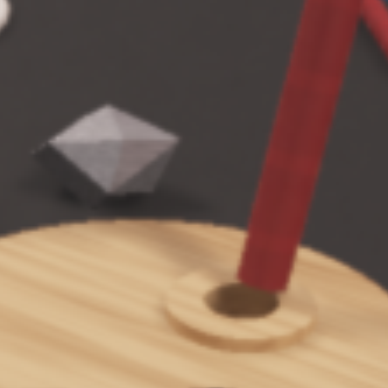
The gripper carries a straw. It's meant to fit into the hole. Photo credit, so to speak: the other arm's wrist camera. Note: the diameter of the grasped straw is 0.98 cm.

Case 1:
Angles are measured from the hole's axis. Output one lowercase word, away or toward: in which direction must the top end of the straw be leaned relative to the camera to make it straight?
toward
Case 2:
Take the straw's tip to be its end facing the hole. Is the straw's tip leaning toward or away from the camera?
It's leaning toward the camera.
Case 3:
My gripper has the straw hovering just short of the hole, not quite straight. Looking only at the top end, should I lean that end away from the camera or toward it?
Toward the camera.
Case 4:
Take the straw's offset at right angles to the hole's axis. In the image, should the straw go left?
Yes
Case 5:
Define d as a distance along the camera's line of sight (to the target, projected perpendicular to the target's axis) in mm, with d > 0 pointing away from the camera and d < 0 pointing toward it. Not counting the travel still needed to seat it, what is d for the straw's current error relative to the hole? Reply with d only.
3.9
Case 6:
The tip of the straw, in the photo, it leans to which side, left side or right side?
left
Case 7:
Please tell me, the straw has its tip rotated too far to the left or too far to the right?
Too far to the left.
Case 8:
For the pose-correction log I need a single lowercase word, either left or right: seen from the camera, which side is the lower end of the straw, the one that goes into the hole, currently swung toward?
left
